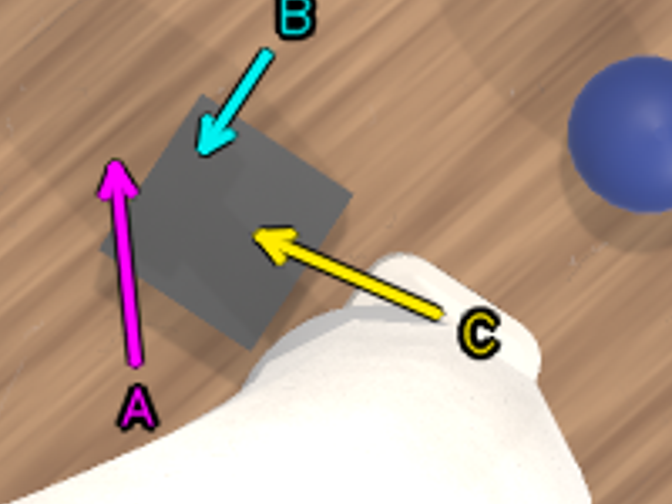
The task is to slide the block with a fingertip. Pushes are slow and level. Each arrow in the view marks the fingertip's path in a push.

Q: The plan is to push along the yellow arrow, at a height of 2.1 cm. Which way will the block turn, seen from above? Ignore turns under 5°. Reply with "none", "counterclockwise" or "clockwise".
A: none
